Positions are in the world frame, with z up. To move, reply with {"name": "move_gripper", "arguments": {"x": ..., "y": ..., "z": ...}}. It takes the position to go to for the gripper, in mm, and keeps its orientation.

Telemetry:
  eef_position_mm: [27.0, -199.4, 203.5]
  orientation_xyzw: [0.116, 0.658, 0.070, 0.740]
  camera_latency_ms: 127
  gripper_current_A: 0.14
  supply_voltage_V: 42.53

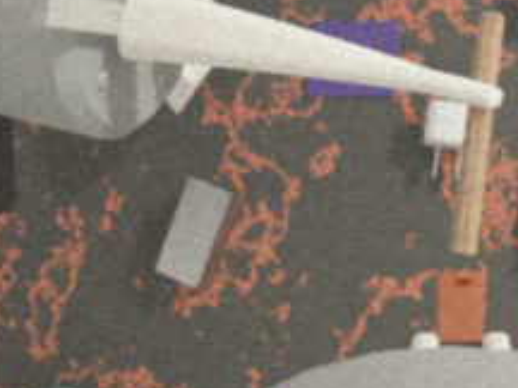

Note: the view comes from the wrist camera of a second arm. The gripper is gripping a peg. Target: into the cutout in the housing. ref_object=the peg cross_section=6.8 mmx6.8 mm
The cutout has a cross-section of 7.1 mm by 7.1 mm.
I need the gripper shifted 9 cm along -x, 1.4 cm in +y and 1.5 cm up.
{"name": "move_gripper", "arguments": {"x": -63.0, "y": -185.4, "z": 218.5}}
